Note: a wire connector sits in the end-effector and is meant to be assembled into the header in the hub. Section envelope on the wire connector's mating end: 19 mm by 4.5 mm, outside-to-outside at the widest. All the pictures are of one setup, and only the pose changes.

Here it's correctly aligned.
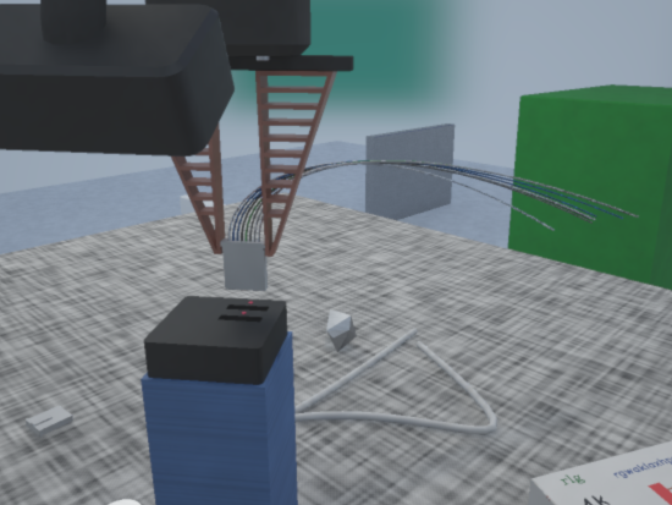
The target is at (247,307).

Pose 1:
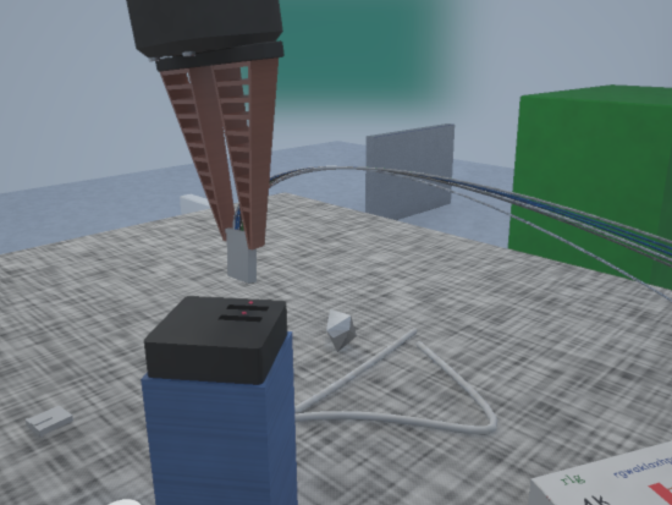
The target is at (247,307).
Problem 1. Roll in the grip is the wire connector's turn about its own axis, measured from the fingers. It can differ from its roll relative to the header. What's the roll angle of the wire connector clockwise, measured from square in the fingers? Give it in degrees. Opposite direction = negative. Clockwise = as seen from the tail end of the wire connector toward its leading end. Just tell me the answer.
-1
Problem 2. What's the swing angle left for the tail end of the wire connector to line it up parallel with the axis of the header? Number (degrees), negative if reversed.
3
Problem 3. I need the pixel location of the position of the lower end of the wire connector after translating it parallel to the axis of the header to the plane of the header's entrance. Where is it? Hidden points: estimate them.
(243,302)
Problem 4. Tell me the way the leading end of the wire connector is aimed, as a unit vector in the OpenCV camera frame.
[-0.02, 0.99, 0.16]

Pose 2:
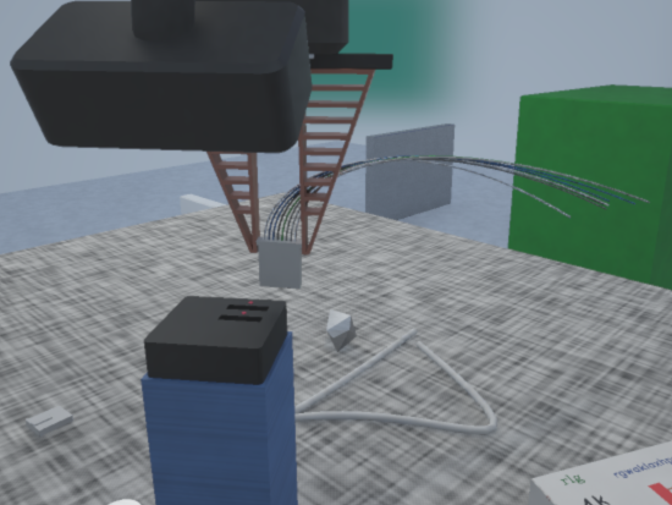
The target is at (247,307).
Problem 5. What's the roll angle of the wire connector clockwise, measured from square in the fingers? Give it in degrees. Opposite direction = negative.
0
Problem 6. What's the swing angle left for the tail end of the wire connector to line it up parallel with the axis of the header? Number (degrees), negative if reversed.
1
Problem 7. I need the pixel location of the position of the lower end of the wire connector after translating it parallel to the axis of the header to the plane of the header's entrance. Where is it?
(281,306)
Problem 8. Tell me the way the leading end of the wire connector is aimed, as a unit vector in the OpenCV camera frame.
[-0.03, 0.91, 0.40]

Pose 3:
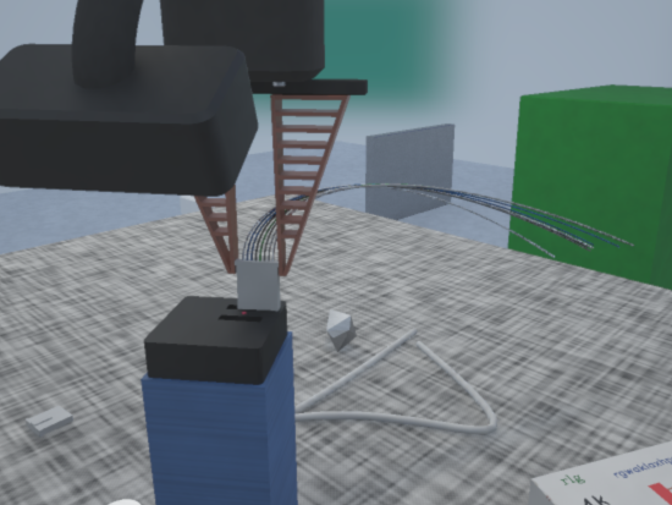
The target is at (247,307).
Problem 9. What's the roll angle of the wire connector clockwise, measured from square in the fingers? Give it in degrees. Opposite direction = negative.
-2
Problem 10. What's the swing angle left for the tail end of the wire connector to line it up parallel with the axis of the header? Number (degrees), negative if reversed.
1
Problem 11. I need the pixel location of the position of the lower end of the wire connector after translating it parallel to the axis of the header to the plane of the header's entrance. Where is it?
(259,309)
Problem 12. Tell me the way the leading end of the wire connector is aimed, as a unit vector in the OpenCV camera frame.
[-0.01, 0.97, 0.24]

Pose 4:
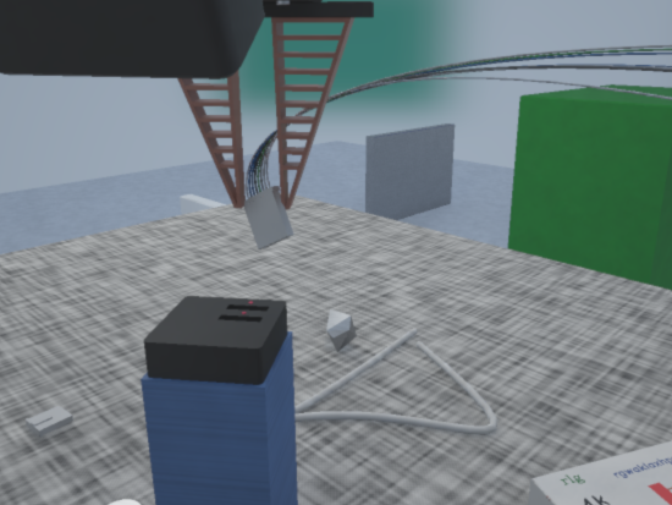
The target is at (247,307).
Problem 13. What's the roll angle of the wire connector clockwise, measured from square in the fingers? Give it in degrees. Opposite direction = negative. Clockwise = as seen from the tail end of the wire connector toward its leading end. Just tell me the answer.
29
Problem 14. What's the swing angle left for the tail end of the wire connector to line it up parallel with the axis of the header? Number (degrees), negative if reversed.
-16
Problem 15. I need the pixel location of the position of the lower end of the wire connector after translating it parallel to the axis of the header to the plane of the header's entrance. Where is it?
(278,309)
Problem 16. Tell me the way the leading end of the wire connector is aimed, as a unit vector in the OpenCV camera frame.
[0.34, 0.94, -0.08]

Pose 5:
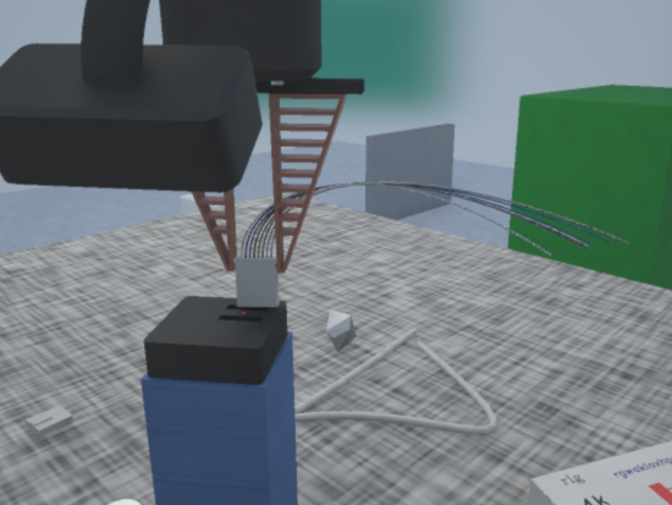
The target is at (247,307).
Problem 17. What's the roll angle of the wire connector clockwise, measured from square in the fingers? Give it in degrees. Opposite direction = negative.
-1
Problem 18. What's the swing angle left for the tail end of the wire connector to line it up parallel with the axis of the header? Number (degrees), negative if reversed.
1
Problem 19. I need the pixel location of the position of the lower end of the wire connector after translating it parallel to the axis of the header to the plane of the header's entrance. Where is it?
(258,306)
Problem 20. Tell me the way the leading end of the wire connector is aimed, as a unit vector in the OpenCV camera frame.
[0.01, 0.98, 0.21]

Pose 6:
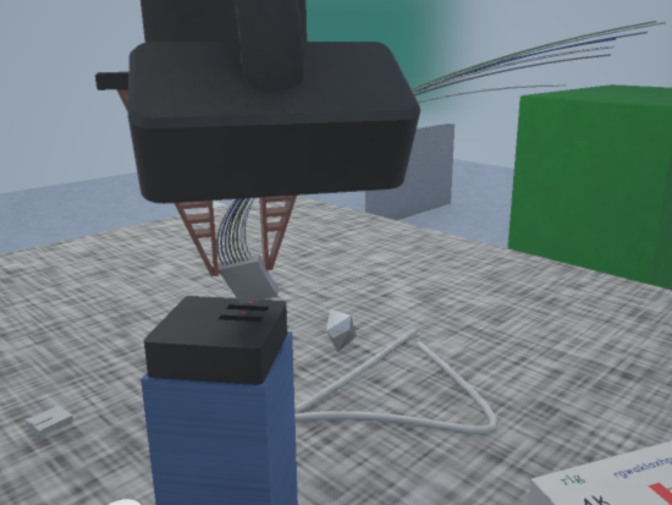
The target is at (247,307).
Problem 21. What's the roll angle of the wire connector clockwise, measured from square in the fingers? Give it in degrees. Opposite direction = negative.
21
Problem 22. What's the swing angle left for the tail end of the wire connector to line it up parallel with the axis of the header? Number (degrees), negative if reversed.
-23
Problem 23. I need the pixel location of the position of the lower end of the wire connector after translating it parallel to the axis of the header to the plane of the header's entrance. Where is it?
(260,309)
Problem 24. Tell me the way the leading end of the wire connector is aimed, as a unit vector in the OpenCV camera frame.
[0.34, 0.72, 0.60]

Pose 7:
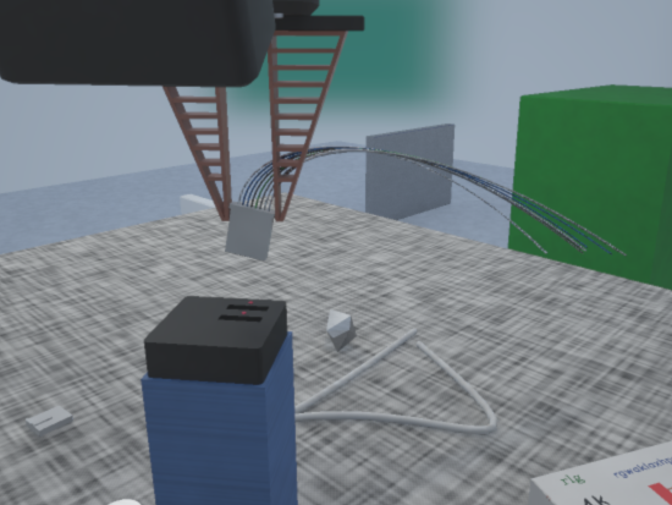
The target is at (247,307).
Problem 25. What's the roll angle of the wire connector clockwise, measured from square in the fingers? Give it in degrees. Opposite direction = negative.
4
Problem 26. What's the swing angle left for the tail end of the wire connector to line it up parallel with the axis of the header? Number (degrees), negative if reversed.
11
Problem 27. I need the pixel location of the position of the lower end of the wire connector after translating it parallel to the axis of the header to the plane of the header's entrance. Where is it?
(249,306)
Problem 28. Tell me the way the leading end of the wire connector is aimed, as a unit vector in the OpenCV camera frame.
[-0.20, 0.92, 0.33]
